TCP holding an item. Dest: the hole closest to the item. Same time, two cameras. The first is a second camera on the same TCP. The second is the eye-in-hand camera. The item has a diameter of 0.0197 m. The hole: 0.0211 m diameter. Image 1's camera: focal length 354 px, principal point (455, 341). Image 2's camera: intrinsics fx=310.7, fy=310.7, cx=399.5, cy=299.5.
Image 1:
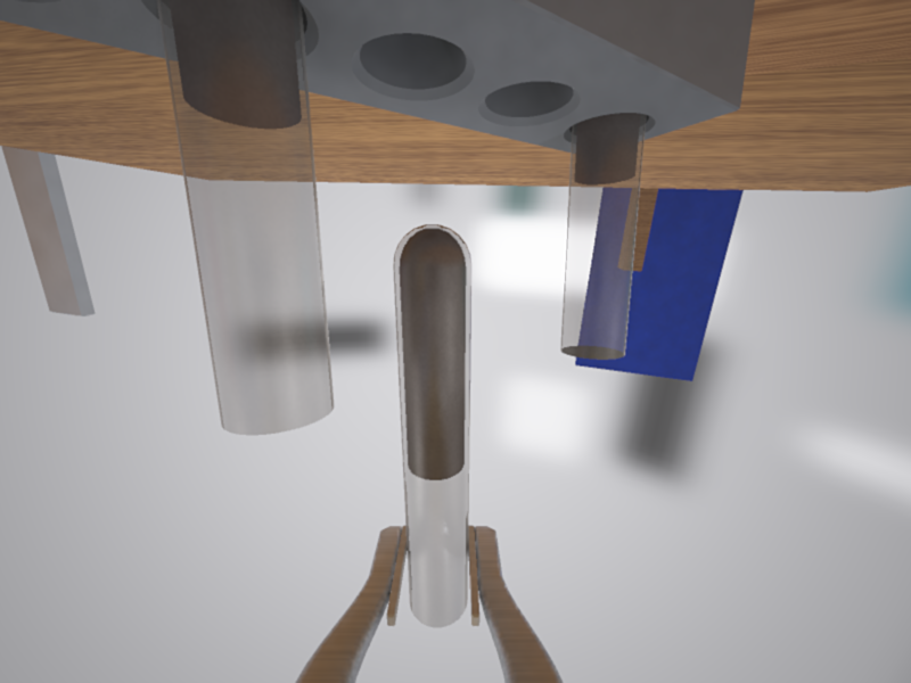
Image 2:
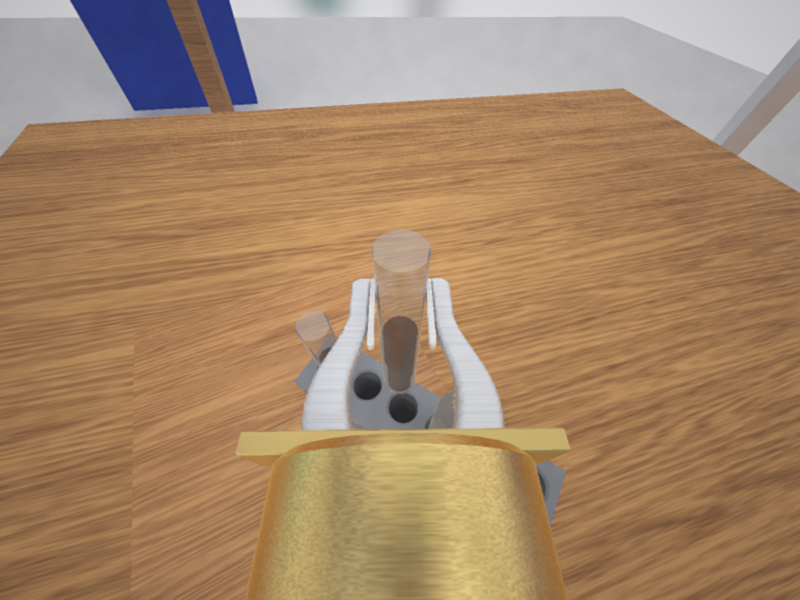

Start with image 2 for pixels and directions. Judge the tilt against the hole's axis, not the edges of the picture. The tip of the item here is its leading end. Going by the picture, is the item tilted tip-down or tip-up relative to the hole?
tip-down
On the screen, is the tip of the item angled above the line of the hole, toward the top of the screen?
No
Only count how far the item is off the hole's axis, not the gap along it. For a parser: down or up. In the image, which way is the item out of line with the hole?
up
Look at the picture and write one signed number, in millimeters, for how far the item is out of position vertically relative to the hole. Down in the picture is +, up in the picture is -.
-8.8 mm
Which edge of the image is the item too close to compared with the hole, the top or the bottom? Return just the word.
top
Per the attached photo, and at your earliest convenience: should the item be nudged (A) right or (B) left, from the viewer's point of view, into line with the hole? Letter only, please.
A
